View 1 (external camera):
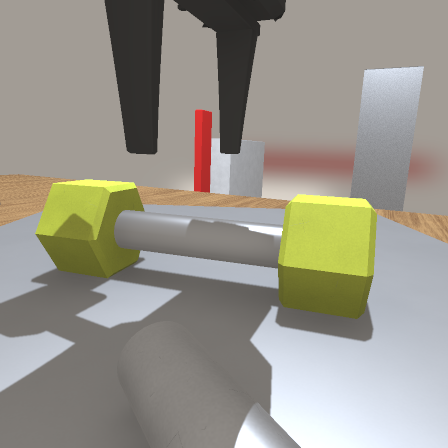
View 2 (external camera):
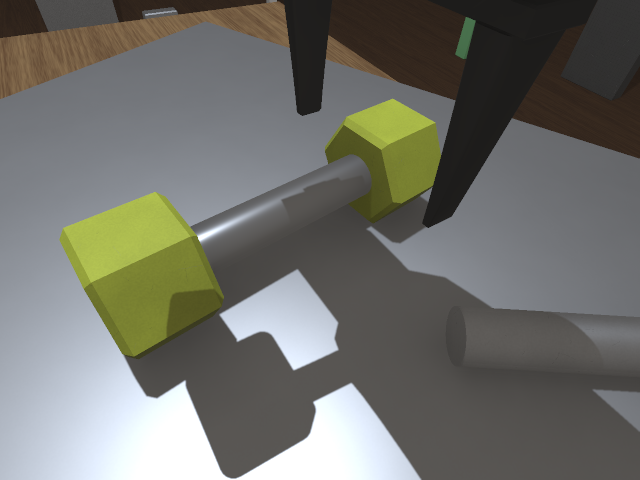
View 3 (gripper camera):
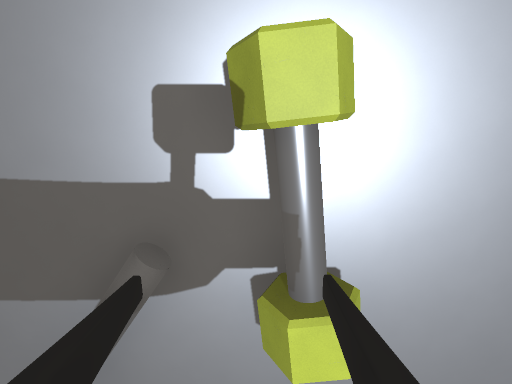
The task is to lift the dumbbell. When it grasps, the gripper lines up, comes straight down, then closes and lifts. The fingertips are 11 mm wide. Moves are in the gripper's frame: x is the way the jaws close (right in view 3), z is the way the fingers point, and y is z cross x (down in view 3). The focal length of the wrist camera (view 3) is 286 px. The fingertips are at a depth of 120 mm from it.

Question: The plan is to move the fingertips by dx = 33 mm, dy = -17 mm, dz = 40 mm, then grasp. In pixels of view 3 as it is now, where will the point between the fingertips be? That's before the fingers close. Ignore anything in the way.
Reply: (298, 217)

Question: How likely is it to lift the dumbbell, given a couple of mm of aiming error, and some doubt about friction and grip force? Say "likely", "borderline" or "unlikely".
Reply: unlikely

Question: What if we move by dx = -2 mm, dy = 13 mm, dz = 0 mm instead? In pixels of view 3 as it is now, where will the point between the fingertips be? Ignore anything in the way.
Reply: (227, 312)

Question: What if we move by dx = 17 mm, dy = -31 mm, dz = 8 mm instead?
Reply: (271, 208)
